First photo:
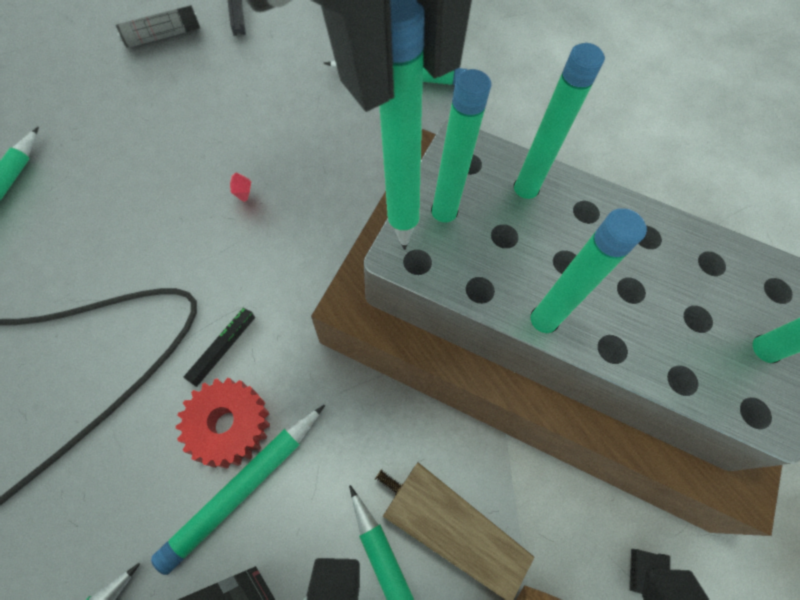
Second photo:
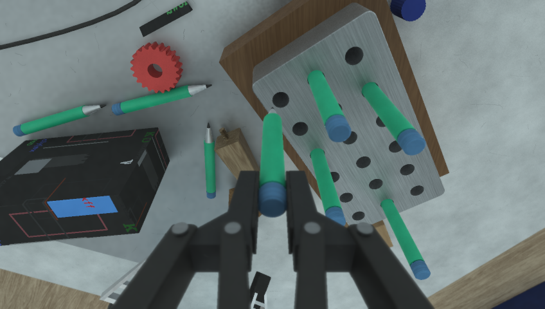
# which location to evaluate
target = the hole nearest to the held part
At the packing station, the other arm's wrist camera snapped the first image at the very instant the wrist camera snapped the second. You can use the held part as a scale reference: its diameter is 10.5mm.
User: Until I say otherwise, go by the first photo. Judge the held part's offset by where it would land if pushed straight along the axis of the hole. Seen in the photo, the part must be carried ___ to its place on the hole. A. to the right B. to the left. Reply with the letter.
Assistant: A
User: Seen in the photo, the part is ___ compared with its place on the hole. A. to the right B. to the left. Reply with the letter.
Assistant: B
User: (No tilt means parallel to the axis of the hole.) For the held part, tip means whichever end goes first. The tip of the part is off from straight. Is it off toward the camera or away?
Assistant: toward
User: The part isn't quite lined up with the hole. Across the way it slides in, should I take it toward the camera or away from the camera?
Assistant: away
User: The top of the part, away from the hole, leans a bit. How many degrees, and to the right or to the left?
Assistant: 4° to the left
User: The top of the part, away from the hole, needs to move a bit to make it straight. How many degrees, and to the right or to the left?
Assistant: 4° to the right
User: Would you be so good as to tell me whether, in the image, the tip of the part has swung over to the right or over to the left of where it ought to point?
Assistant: It has swung 4° over to the right.
